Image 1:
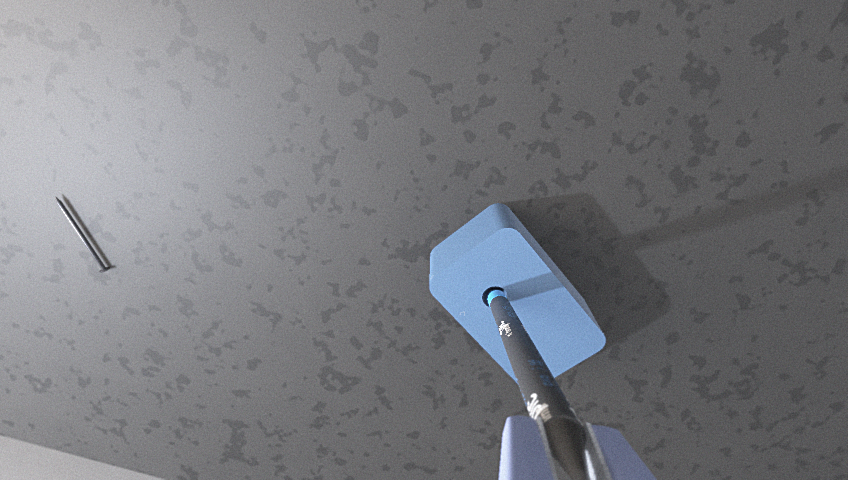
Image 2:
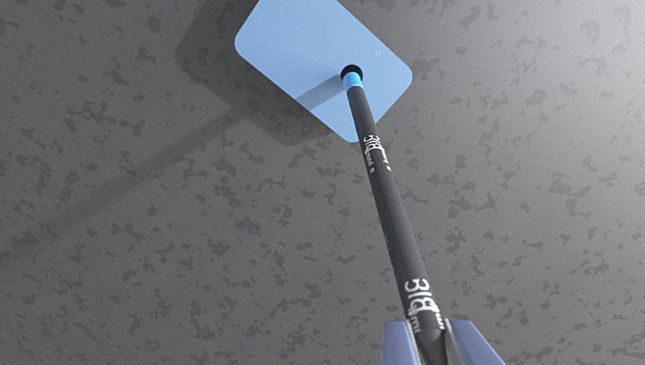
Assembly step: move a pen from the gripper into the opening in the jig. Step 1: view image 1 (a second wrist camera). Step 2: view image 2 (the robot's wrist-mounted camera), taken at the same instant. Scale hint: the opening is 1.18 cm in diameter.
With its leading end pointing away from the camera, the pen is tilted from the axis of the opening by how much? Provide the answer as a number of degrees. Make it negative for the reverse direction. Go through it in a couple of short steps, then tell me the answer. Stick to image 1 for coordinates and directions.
Leading end at (496, 298)
50 mm back along its center line: (509, 325)
If it were straight, that would be at (513, 370)
The difference has a component of 39.1 px towards the camera
At about 2.28 px/mm, that's 39.1 / 2.28 = 17.1 mm
Its back end leans asin(17.1 / 50) = 20° that way, so its leading end points away from the camera
Answer: 20
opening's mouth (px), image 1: (494, 297)
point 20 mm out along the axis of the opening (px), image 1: (500, 321)
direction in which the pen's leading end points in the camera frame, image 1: [0.07, -0.07, 1.00]
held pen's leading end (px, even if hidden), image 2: (351, 79)
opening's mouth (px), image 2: (351, 76)
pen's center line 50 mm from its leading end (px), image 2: (368, 136)
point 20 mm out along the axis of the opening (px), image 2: (353, 81)
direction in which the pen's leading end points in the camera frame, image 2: [-0.08, -0.68, 0.73]
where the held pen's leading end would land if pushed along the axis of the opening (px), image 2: (350, 78)
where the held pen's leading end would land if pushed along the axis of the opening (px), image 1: (496, 295)
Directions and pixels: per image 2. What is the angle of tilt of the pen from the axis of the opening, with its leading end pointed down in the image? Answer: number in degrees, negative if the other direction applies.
-19
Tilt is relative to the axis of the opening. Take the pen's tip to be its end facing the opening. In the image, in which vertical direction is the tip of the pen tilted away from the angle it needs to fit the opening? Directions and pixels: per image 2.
Up
